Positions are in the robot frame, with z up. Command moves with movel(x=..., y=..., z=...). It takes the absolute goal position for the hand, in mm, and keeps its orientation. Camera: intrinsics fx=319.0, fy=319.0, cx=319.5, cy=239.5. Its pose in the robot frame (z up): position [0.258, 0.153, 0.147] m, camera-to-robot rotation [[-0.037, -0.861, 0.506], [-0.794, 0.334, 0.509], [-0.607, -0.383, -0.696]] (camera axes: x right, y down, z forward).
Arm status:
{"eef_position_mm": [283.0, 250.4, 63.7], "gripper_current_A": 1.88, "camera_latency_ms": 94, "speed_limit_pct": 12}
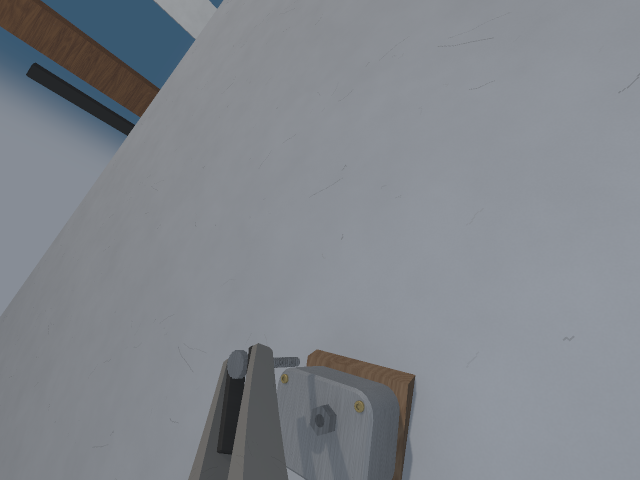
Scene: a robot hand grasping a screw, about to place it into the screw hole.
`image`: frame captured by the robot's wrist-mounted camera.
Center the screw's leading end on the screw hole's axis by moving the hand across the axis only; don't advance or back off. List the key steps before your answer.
Now at [283.0, 250.4, 63.7]
Move by [-22.9, -6.0, -2.7]
x: 283.0 - 22.9 = 260.1
y: 250.4 - 6.0 = 244.4
z: 63.7 - 2.7 = 61.0
=> movel(x=260.1, y=244.4, z=61.0)
